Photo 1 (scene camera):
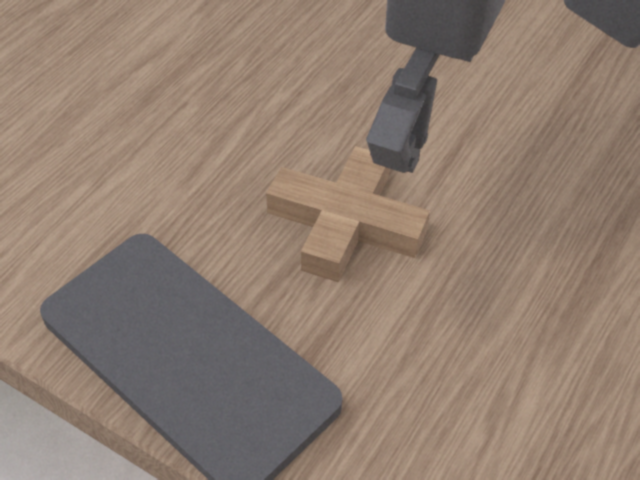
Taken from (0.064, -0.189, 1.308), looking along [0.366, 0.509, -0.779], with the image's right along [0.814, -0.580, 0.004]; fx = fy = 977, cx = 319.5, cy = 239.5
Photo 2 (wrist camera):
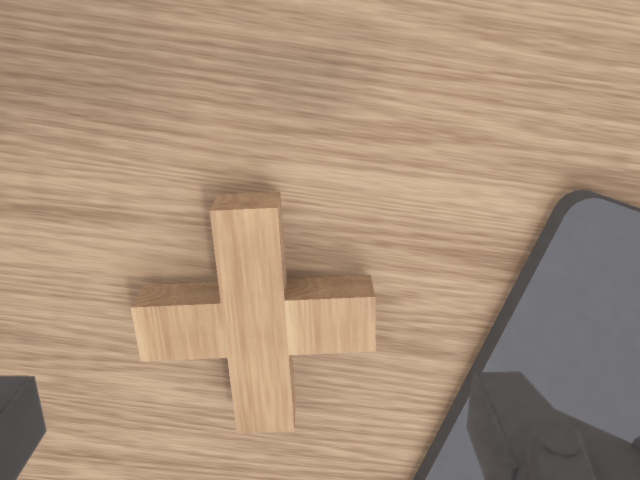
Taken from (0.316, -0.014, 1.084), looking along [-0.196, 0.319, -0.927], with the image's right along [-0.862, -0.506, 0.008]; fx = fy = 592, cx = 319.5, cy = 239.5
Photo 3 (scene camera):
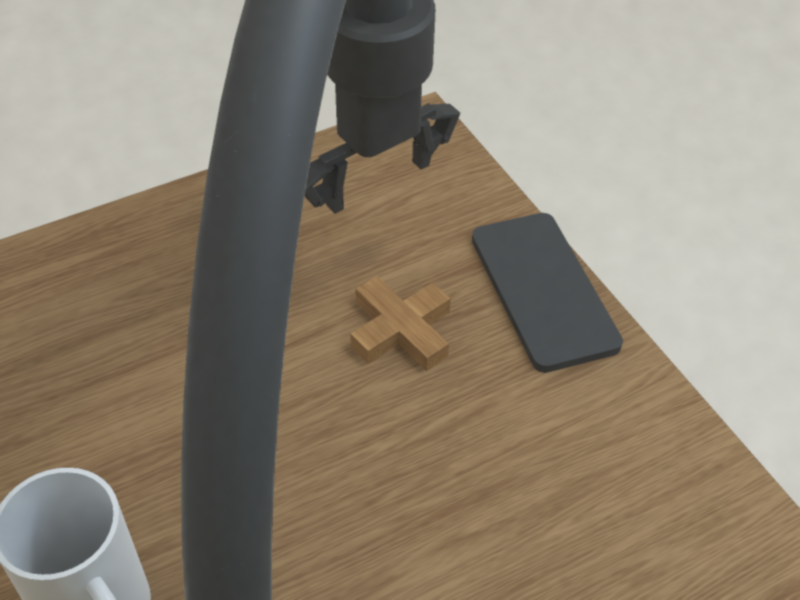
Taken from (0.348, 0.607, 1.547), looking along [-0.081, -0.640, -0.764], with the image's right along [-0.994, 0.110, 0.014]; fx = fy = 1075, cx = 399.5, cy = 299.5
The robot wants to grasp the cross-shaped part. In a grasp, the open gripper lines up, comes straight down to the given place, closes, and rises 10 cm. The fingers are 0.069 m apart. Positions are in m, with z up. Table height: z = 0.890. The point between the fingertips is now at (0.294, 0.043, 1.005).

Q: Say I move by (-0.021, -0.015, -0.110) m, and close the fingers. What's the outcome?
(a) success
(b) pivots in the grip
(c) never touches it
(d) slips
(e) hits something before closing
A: e

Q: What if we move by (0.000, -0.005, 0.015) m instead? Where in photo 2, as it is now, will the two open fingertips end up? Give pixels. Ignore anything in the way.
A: (7, 446) and (517, 441)

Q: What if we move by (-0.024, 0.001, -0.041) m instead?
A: (214, 339) and (509, 337)

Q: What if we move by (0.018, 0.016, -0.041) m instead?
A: (19, 307) and (322, 305)
